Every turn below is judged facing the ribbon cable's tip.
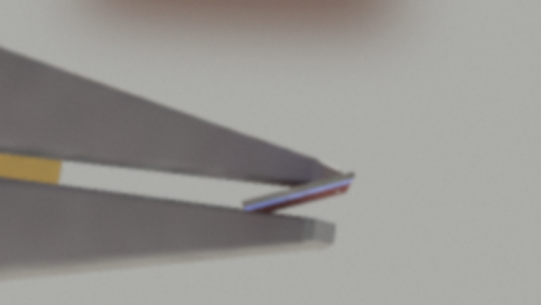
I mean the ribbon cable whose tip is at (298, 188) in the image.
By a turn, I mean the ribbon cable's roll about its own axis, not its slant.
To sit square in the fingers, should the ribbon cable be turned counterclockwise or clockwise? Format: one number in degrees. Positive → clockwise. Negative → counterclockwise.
23.3

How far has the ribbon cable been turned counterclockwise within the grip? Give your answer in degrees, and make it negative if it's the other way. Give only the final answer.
23.3
